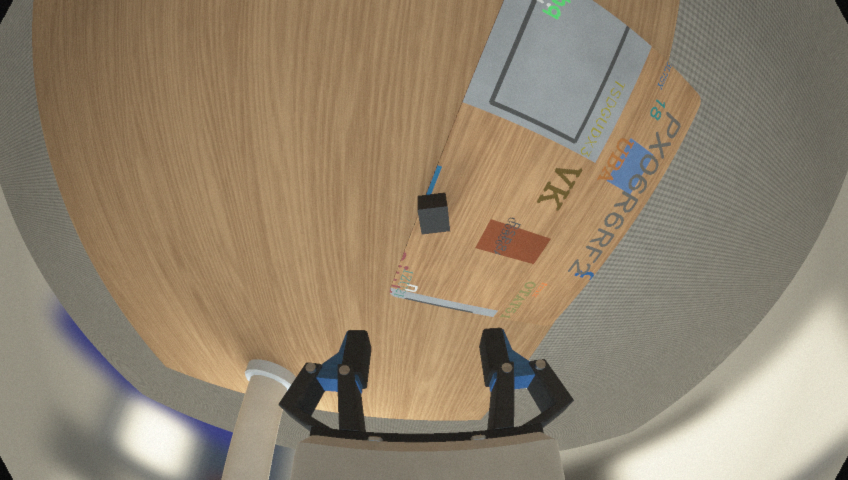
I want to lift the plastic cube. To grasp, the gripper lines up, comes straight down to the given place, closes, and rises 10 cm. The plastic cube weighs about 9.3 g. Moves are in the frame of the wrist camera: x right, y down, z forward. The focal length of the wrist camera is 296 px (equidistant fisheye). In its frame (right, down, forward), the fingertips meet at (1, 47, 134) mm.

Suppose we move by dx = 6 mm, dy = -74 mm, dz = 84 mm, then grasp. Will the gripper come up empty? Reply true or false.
false
